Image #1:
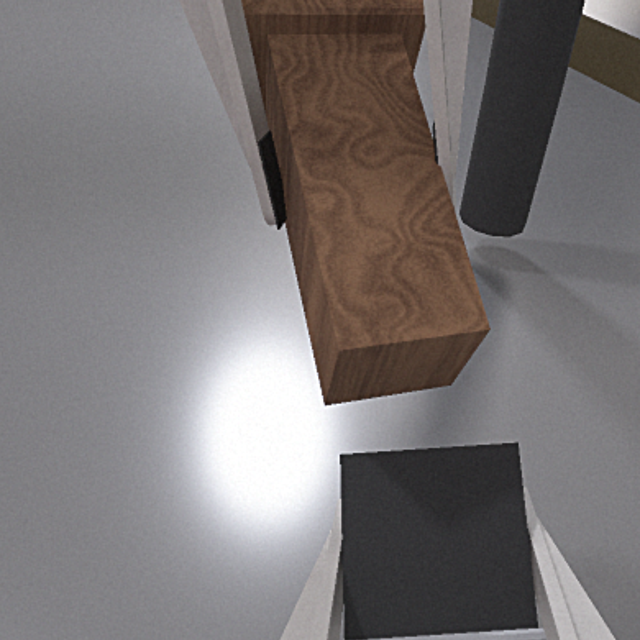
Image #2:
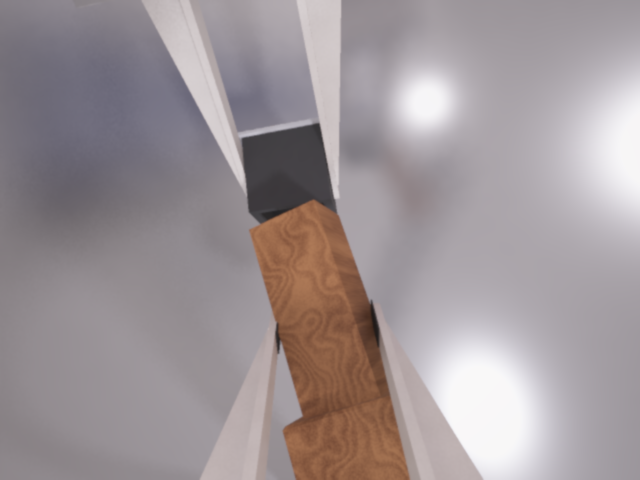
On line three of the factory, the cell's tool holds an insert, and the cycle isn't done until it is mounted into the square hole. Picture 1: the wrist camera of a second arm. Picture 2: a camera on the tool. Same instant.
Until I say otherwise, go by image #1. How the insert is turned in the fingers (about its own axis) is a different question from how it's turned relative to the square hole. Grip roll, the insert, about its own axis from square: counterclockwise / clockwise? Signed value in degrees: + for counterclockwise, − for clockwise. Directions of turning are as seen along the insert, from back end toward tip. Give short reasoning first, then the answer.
Across its tip, its midline runs from x=331, y=380 to x=469, y=359
Square in the fingers, that would run from x=333, y=389 to x=471, y=350
So it's rolled about 21° counterclockwise
Answer: 21
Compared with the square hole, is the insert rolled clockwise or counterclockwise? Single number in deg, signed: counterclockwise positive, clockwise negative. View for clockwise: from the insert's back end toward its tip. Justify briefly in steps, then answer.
Across its tip, its midline runs from x=331, y=380 to x=469, y=359
Matched to the square hole, that would run from x=331, y=387 to x=471, y=353
So it's rolled about 14° counterclockwise
Answer: 14
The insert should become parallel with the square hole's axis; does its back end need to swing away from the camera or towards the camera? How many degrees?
away, 1°
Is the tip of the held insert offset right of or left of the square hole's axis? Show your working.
Tip at x=402, y=370, square hole at x=430, y=467
Gap along the axis ≈ 13.8 mm
Pushed straight in, it lands at x=405, y=431
Its miss has a component of 22.4 px left
Scale that way ≈ 4.22 px/mm
Offset = 22.4 / 4.22 = 5.3 mm
Answer: left
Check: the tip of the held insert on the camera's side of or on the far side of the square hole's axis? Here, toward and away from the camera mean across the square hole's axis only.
camera's side
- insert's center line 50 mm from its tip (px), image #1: x=353, y=179
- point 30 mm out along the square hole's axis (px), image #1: x=423, y=361
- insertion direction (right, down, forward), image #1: [0.06, 0.95, -0.32]
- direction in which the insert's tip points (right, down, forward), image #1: [0.24, 0.92, -0.30]
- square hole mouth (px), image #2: x=297, y=217
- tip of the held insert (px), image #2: x=296, y=222
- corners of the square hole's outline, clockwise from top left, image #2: x=260, y=213, x=323, y=202, x=329, y=220, x=274, y=229
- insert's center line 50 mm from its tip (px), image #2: x=331, y=330
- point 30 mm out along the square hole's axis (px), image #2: x=303, y=271
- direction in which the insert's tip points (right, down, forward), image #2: [-0.31, -0.91, 0.27]
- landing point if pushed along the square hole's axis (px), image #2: x=292, y=193
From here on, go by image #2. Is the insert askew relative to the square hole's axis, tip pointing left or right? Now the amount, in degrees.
left, 10°
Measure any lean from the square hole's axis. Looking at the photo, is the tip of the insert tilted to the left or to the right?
To the left.
